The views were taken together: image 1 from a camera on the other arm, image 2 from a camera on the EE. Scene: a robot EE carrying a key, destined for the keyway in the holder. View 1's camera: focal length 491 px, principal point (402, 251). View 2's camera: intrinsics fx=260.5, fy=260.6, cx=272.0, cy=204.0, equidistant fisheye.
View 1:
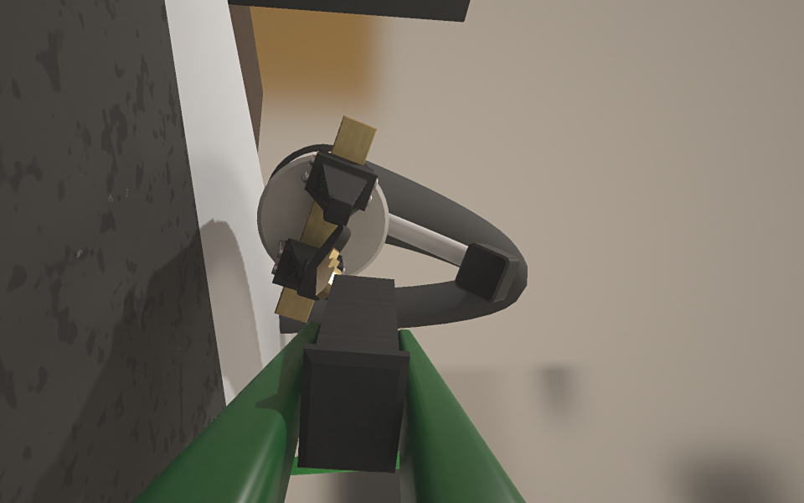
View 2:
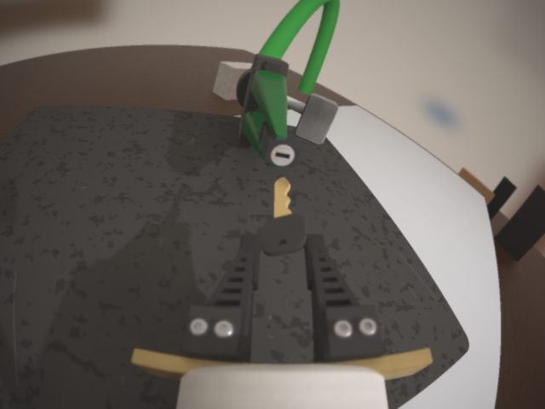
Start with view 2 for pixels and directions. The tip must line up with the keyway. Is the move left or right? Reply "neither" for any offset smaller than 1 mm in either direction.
right
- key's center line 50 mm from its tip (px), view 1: (327, 248)
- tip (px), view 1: (329, 289)
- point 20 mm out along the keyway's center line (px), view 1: (363, 285)
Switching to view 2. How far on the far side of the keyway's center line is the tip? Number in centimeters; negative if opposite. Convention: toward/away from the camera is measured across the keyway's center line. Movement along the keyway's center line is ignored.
0.80
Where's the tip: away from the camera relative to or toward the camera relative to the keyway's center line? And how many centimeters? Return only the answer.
away, 0.80 cm
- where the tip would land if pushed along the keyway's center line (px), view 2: (279, 168)
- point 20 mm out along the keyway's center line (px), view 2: (287, 170)
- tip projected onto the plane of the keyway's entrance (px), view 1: (323, 311)
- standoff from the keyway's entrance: 1.43 cm
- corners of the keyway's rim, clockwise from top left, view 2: (275, 151), (290, 154), (289, 159), (274, 156)
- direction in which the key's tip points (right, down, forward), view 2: [0.02, -0.65, 0.76]
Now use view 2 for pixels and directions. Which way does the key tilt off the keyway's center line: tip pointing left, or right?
right
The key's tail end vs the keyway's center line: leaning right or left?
left
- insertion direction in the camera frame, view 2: [-0.11, -0.59, 0.80]
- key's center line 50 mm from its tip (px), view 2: (283, 243)
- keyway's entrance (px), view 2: (282, 155)
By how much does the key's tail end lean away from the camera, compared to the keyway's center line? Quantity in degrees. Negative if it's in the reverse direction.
2.3
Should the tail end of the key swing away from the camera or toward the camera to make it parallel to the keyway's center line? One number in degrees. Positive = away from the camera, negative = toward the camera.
-2.3
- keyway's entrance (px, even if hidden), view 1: (360, 316)
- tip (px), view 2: (282, 179)
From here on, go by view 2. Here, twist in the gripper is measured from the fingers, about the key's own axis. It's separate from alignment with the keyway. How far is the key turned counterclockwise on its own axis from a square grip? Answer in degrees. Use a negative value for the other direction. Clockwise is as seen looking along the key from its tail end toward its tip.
18.1
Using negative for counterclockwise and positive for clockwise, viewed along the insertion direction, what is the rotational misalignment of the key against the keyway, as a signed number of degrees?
-33.6°
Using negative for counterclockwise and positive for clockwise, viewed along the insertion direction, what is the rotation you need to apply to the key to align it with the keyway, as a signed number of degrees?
+33.6°
